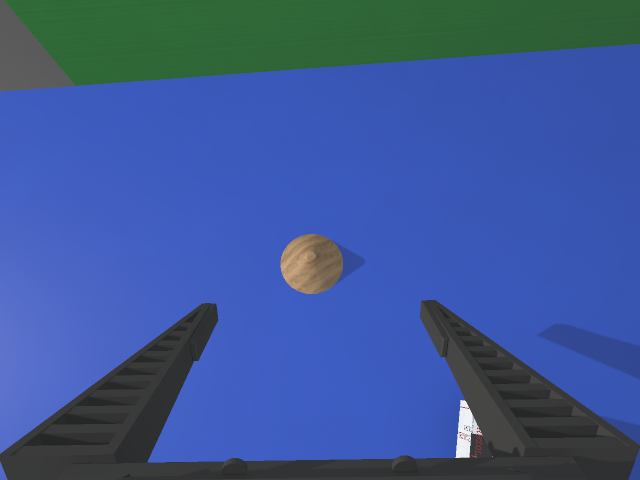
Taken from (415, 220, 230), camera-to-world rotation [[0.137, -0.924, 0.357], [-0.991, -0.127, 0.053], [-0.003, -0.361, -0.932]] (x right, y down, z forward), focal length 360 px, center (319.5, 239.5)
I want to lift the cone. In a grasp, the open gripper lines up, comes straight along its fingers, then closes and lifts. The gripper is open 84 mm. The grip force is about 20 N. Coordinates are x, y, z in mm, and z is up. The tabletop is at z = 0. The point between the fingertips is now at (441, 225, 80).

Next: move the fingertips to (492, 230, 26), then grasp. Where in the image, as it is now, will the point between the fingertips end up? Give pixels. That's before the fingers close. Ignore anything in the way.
(321, 242)

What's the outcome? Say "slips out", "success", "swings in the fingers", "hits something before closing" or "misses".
misses
